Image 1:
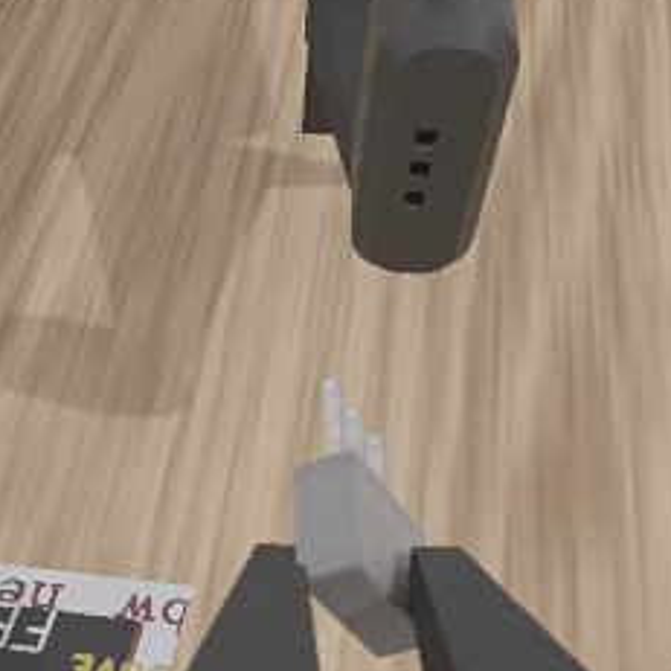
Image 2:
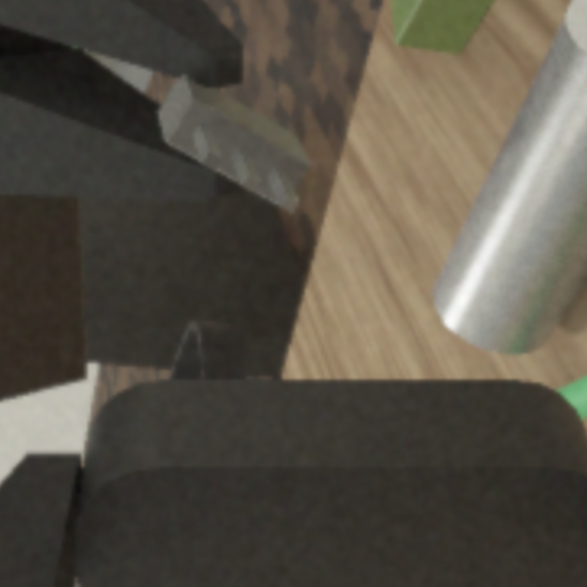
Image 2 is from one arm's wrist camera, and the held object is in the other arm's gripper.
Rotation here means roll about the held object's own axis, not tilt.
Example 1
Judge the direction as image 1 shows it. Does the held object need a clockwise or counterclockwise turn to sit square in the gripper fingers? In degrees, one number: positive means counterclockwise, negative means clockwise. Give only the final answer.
-31.1
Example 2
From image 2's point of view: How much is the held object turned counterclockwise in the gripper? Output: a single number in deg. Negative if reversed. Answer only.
-31.1
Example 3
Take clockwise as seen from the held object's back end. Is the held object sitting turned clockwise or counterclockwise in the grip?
Counterclockwise
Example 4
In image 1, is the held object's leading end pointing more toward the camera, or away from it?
Away
